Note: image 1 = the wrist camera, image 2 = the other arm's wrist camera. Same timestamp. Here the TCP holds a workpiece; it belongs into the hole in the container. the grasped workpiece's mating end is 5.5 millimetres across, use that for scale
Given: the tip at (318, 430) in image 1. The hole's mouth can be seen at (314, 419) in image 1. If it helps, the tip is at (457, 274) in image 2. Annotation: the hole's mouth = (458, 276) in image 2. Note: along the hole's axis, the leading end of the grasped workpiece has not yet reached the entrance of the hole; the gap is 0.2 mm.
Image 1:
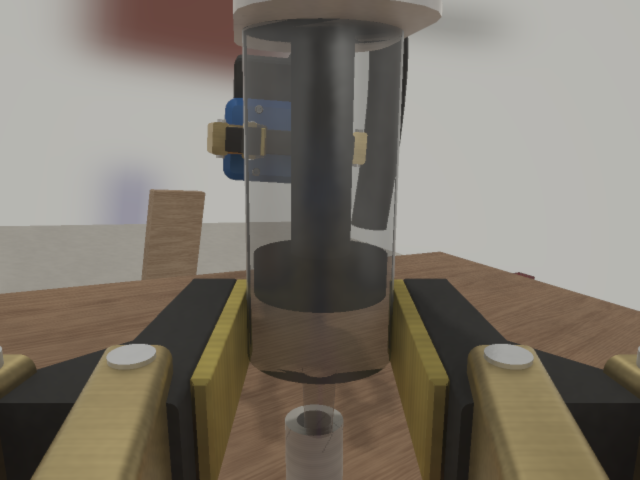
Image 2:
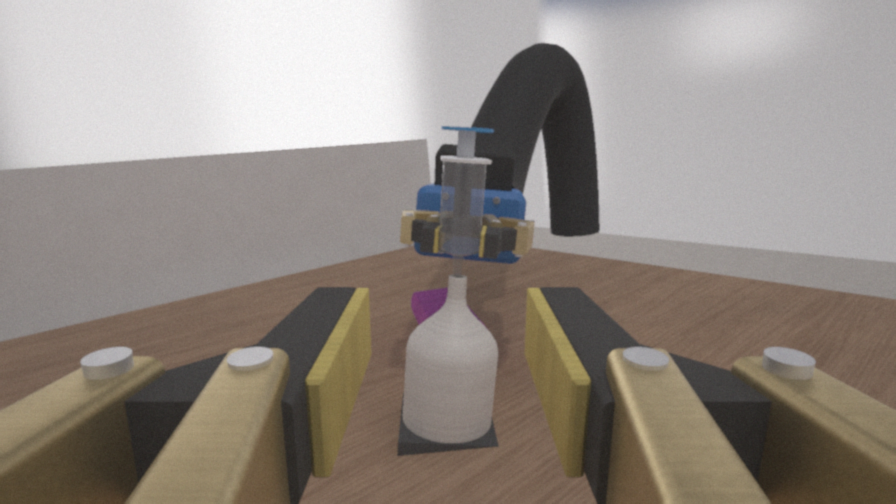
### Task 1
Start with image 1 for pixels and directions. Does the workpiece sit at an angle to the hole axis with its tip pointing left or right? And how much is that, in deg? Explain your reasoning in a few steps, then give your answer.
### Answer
Tip at (318, 430)
50 mm back along its center line: (322, 108)
If it were straight, that would be at (318, 108)
The difference has a component of 3.9 px right
At about 7.13 px/mm, that's 3.9 / 7.13 = 0.5 mm
Its back end leans asin(0.5 / 50) = 1° that way, so its tip points left
So: 1 degree left
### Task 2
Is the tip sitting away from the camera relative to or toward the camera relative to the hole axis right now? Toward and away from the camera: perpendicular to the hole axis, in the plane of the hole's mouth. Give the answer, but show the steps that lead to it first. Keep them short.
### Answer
Image 1: tip at (318, 430), hole at (314, 419)
Image 2: tip at (457, 274), hole at (458, 276)
Let g be the gap along the axis, d the offset away from image 1's camera, and s the offset to the right in image 1
s ≈ 0.7 mm
In image 1 it looks -1.7 mm out along the axis: 0.86 g + 0.51 d = -1.7
In image 2 it looks 1.1 mm out along the axis: 0.97 g - 0.25 d + 0.02 s = 1.1
Solving: g = 0.2 mm, d = -3.6 mm
So: Toward
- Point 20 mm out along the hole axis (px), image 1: (313, 304)
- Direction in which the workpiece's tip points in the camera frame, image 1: [-0.01, 0.98, 0.21]
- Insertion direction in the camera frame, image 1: [0.00, 0.98, 0.22]
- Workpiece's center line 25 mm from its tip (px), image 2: (460, 228)
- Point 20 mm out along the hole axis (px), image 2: (461, 239)
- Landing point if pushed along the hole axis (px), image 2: (457, 274)
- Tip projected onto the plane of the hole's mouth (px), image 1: (318, 431)
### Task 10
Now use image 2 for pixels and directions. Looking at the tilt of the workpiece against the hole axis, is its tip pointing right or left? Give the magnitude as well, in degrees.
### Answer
1 degree right
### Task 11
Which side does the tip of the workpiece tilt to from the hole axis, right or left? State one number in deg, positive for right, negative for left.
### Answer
1
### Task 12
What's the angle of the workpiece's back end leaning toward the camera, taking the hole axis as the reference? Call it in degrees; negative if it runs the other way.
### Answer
0
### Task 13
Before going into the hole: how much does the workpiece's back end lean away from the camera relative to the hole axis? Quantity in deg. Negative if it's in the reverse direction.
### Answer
0
